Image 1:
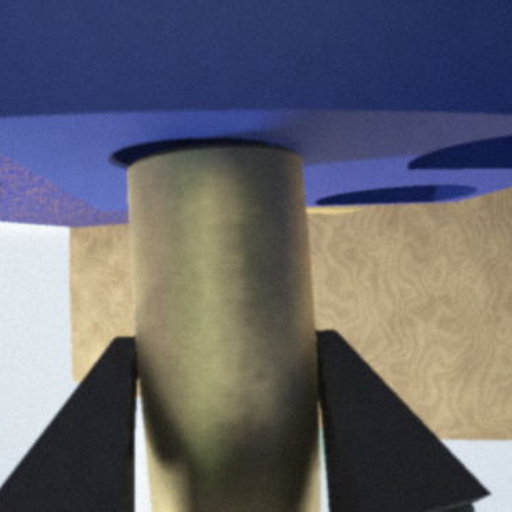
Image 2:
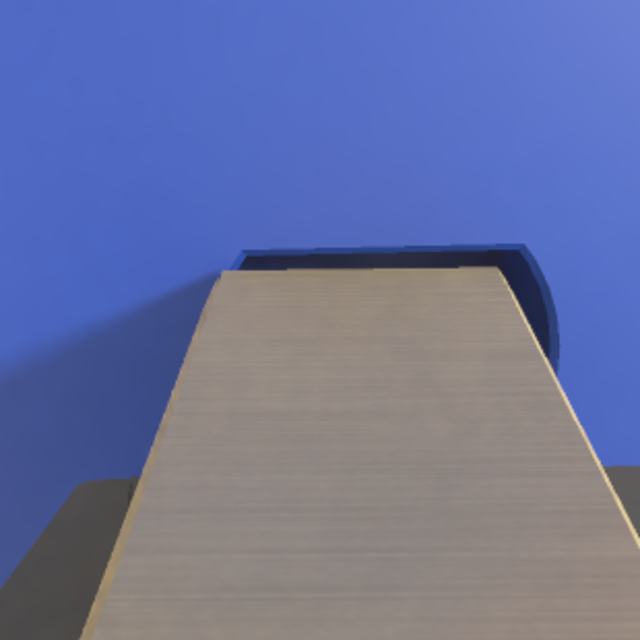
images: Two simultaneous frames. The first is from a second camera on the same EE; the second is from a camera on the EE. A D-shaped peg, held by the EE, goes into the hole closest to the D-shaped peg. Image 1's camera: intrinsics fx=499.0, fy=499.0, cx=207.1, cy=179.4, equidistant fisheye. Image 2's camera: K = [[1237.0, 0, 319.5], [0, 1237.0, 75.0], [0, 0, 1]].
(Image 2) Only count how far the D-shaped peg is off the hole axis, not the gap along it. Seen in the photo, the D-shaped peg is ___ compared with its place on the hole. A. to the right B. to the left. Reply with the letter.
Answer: B
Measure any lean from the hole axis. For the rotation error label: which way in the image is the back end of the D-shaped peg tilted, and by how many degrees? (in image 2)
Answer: Left, 2°
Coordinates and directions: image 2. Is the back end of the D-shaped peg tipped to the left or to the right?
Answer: left
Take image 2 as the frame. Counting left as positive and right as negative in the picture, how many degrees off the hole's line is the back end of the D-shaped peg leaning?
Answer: 2°
